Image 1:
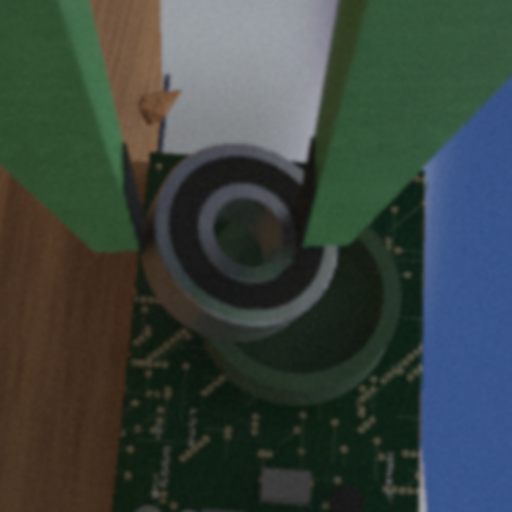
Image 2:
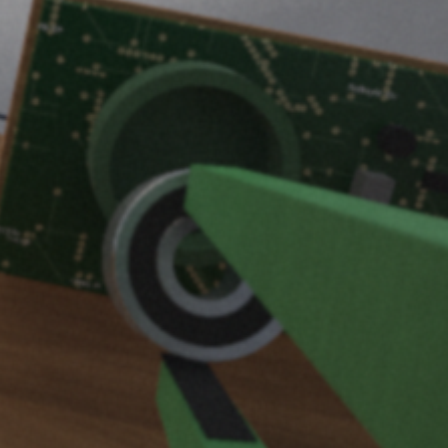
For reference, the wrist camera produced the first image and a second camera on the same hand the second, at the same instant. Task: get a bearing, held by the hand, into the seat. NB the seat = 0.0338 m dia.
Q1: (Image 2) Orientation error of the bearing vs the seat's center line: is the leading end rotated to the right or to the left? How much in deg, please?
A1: 4° left

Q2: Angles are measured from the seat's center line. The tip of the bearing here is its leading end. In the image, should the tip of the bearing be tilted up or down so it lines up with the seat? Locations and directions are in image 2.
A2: up

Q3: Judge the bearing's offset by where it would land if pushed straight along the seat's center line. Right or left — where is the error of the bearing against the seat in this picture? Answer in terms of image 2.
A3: Left

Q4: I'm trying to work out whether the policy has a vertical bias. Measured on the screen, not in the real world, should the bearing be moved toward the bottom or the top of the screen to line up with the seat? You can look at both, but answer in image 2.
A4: Top

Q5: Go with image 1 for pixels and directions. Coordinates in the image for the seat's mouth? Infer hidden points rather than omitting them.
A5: [299, 292]

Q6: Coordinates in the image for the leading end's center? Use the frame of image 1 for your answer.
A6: [230, 253]

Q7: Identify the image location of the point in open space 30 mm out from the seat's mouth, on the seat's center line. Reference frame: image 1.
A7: [313, 225]

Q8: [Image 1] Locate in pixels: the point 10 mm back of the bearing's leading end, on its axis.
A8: [247, 233]

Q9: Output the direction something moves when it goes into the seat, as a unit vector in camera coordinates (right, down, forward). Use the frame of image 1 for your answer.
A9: [0.00, 0.25, 0.97]

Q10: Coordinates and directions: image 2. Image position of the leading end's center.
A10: [192, 260]

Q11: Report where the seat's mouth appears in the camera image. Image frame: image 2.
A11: [195, 169]

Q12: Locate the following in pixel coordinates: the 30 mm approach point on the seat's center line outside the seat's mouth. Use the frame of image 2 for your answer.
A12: [231, 213]

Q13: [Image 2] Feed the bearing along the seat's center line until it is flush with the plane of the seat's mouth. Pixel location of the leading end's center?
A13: [177, 234]

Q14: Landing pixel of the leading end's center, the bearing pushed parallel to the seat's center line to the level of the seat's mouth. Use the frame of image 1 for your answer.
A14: [229, 286]
